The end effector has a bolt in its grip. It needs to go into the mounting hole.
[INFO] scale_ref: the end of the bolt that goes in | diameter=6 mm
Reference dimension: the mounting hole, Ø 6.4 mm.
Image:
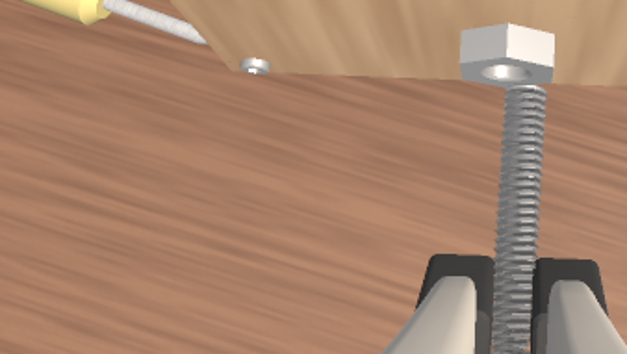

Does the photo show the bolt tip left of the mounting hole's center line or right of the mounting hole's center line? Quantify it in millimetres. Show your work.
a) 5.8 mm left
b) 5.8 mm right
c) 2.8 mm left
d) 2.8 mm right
Tip at (525, 90), mounting hole at (506, 73)
Gap along the axis ≈ 2.3 mm
Pushed straight in, it lands at (526, 74)
Its miss has a component of 19.8 px right
Scale that way ≈ 7.2 px/mm
Offset = 19.8 / 7.2 = 2.8 mm
Answer: d
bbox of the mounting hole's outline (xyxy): [483, 66, 529, 80]
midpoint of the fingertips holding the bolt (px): (512, 293)
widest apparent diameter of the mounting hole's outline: 46 px
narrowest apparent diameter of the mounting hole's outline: 13 px
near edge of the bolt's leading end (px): (526, 83)
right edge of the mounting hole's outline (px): (529, 74)
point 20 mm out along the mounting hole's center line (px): (500, 218)
